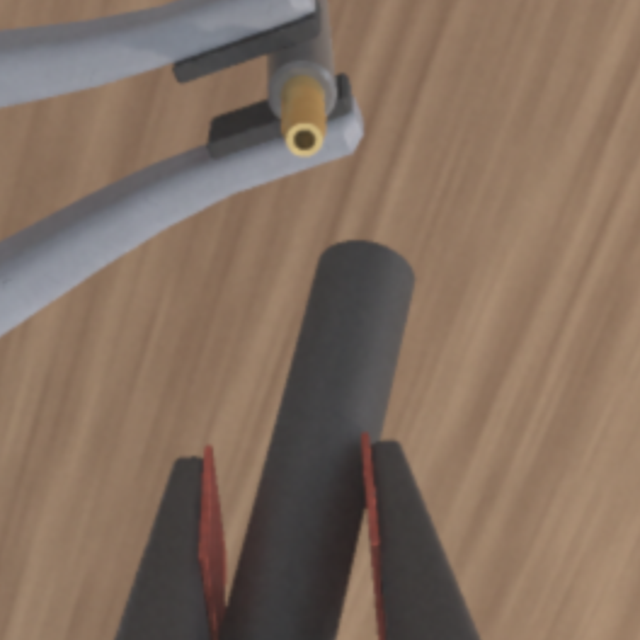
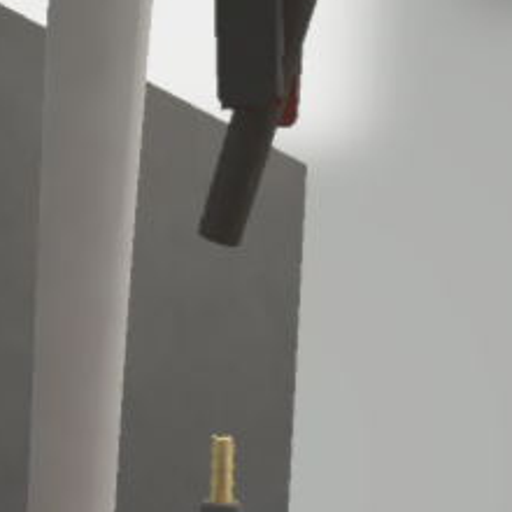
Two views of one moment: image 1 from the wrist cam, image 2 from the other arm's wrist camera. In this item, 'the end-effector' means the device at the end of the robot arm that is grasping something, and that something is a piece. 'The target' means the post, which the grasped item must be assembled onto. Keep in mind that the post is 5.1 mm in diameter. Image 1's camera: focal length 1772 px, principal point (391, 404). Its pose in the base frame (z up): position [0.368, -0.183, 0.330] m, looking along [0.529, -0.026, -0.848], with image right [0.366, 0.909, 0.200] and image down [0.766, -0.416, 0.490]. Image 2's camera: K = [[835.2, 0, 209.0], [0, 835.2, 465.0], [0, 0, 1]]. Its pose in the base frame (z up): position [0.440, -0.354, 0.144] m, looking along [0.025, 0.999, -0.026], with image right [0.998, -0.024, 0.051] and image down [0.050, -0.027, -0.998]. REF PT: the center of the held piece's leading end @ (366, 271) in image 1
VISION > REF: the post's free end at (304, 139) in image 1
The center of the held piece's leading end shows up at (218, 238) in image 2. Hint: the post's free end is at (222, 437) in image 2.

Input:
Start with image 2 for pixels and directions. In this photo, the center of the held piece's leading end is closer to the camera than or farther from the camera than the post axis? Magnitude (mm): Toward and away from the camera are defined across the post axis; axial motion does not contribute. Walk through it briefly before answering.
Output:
Image 2: leading end at (218, 238), post at (222, 437)
Image 1: leading end at (366, 271), post at (304, 139)
Let g be the gap along the axis, d the offset away from image 2's camera, and s the offset to the right in image 2
s ≈ -1.8 mm
In image 2 it looks 40.3 mm out along the axis: 0.99 g + 0.13 d = 40.3
In image 1 it looks 5.0 mm across the axis (right is positive): 0.95 d + 0.32 s = 5.0
Solving: g = 39.9 mm, d = 5.9 mm
Answer: Farther, 5.9 mm

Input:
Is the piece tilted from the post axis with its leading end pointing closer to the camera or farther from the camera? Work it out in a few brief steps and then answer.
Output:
If it were straight, the piece would be seen about 96° from end-on
It's seen about 75° from end-on
Its tail end leans 96 - 75 = 21° closer to the camera, so its leading end points farther from the camera
Answer: Farther

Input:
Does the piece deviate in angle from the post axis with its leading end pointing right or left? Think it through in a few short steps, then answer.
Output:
Leading end at (218, 238)
30 mm back along its center line: (265, 83)
If it were straight, that would be at (222, 81)
The difference has a component of 42.3 px right
At about 5.23 px/mm, that's 42.3 / 5.23 = 8.1 mm
Its tail end leans asin(8.1 / 30) = 16° that way, so its leading end points left
Answer: Left

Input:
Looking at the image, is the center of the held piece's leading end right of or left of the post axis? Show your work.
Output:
Leading end at (218, 238), post at (222, 437)
Gap along the axis ≈ 39.8 mm
Pushed straight on, it lands at (214, 433)
Its miss has a component of 8.5 px left
Scale that way ≈ 4.83 px/mm
Offset = 8.5 / 4.83 = 1.8 mm
Answer: Left
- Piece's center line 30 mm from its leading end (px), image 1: (299, 546)
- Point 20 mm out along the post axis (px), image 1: (308, 216)
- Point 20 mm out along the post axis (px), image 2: (224, 337)
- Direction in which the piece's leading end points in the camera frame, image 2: [-0.29, 0.83, 0.49]
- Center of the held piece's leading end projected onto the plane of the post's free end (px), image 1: (348, 108)
